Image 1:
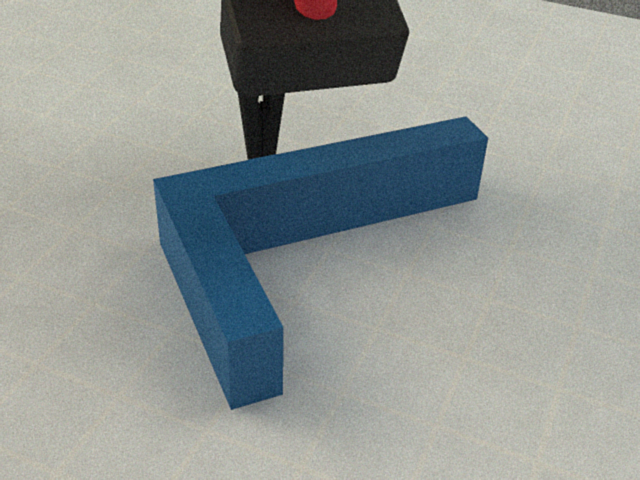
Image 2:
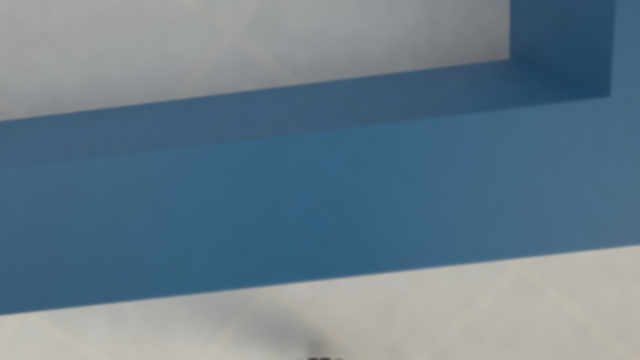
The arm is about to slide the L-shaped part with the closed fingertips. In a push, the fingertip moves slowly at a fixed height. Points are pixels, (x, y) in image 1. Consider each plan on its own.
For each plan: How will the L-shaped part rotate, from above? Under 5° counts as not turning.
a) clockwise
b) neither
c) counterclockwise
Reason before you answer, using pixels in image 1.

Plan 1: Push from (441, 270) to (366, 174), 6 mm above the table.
Center of mass: (293, 223)
Looking along the push, its line passes 51 mm right of the center of mass.
Pushing on the right turns it counterclockwise.
Answer: c

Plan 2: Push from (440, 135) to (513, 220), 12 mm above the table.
Center of mass: (293, 223)
Looking along the push, its line passes 94 mm left of the center of mass.
Pushing on the left turns it clockwise.
Answer: a
